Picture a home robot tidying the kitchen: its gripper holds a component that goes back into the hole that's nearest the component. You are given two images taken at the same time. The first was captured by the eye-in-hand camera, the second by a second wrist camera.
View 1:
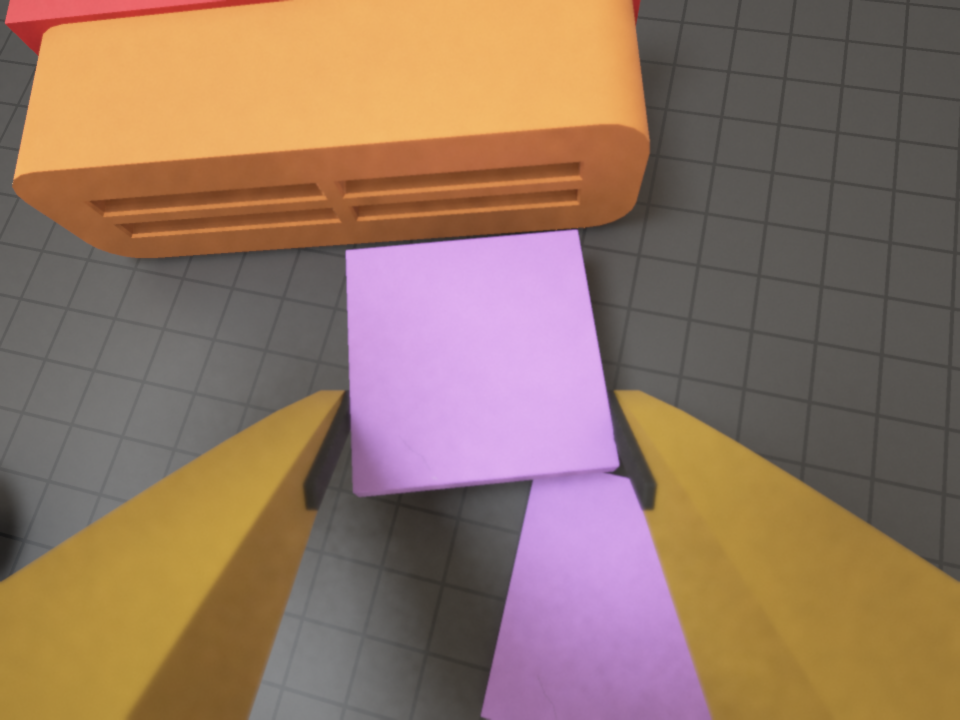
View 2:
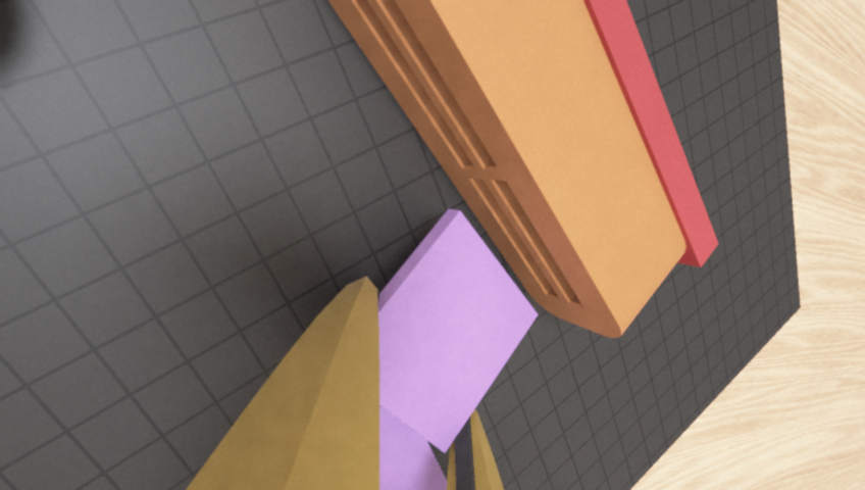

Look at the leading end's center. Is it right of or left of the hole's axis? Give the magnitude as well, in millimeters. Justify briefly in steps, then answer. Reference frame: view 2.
Leading end at (497, 265), hole at (517, 243)
Gap along the axis ≈ 11.3 mm
Pushed straight in, it lands at (518, 242)
Its miss has a component of 0.4 px right
Scale that way ≈ 3.01 px/mm
Offset = 0.4 / 3.01 = 0.1 mm
Final answer: 0.1 mm right
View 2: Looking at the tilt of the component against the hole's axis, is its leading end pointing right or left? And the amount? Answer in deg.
6° left
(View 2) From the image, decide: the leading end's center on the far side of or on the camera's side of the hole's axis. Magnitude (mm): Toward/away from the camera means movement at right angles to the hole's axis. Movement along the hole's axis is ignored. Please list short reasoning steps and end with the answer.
View 2: leading end at (497, 265), hole at (517, 243)
View 1: leading end at (462, 245), hole at (464, 205)
Let g be the gap along the axis, d the offset away from view 2's camera, and s the offset to the right in view 2
s ≈ 0.1 mm
In view 2 it looks 9.9 mm out along the axis: 0.92 g + 0.39 d = 9.9
In view 1 it looks -0.7 mm across the axis (right is positive): 0.66 d + 0.75 s = -0.7
Solving: g = 11.3 mm, d = -1.2 mm
Final answer: 1.2 mm to the camera's side
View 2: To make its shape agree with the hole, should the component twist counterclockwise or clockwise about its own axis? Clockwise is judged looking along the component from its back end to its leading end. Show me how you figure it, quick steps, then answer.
Across its leading end, its midline runs from (454, 209) to (532, 312)
Matched to the hole, that would run from (449, 208) to (537, 314)
So it's rolled about 5° clockwise
Final answer: counterclockwise
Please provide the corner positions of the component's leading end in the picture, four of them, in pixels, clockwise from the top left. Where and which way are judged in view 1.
(345, 249), (577, 229), (574, 241), (350, 261)
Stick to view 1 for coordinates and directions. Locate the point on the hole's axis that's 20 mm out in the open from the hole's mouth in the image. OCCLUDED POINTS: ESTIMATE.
(466, 281)
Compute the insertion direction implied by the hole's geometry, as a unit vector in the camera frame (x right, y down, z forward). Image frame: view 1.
[-0.03, -0.96, 0.28]
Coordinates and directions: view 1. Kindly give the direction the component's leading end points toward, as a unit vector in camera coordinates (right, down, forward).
[-0.10, -0.93, 0.35]
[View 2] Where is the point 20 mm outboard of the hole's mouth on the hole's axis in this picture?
(479, 285)
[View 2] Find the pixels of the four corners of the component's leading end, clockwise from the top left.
(449, 208), (460, 210), (538, 314), (526, 310)
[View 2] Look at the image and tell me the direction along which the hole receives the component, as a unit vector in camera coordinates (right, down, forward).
[0.68, -0.69, 0.26]
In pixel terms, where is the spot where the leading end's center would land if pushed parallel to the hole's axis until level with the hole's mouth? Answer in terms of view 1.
(461, 203)
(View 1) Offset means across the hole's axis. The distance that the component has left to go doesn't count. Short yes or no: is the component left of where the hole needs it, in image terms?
Yes
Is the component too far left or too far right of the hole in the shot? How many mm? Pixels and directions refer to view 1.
Left, 0.7 mm
